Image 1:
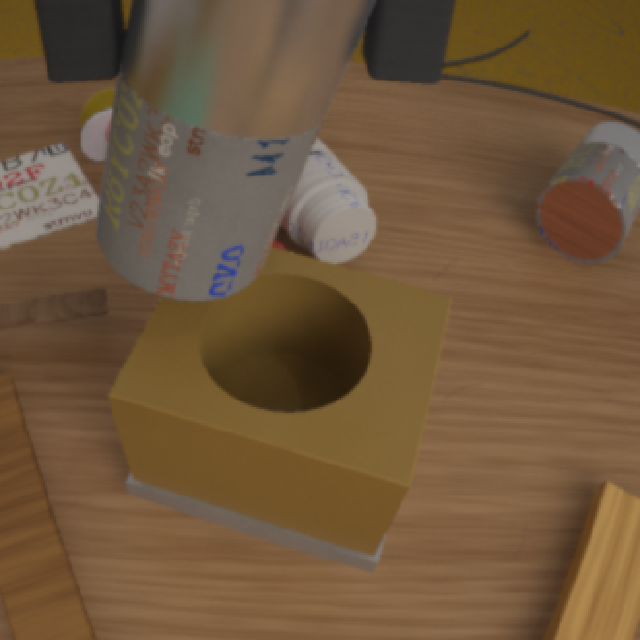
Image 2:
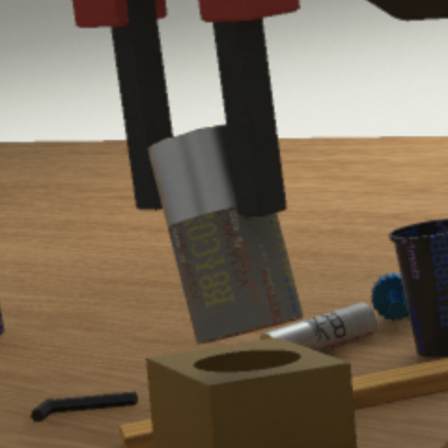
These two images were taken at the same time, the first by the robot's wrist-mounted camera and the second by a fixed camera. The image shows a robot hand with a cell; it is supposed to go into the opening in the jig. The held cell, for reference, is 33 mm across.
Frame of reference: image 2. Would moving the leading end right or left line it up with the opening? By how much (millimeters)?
left, 1.7 mm
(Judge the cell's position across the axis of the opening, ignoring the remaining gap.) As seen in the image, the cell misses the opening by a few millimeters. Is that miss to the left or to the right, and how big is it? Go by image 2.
To the right, 1.7 mm
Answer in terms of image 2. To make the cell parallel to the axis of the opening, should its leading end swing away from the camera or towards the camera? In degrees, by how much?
away, 11 deg
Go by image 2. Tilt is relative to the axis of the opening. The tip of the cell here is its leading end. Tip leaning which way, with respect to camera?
Toward the camera.
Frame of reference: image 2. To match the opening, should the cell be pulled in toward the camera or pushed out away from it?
Pushed out
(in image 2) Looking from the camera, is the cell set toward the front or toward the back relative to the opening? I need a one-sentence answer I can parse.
It is set toward the front.
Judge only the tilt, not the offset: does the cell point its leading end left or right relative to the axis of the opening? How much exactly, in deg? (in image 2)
right, 9 deg
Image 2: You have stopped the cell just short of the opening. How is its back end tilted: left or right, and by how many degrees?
Left, 9°
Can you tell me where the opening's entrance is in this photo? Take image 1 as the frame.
(285, 338)
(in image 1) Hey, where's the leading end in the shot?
(181, 236)
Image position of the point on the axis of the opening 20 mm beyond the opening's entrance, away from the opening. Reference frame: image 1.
(291, 266)
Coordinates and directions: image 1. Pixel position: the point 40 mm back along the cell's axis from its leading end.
(232, 56)
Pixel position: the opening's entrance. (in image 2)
(247, 360)
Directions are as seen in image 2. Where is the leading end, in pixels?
(250, 331)
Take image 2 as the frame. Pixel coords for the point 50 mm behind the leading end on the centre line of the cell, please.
(209, 170)
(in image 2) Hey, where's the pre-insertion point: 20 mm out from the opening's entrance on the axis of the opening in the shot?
(242, 297)
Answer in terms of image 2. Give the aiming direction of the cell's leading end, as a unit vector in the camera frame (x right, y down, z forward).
[0.25, 0.97, -0.06]
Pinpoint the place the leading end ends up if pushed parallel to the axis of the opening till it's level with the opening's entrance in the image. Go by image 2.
(254, 375)
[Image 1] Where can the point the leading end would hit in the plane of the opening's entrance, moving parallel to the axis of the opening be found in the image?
(186, 283)
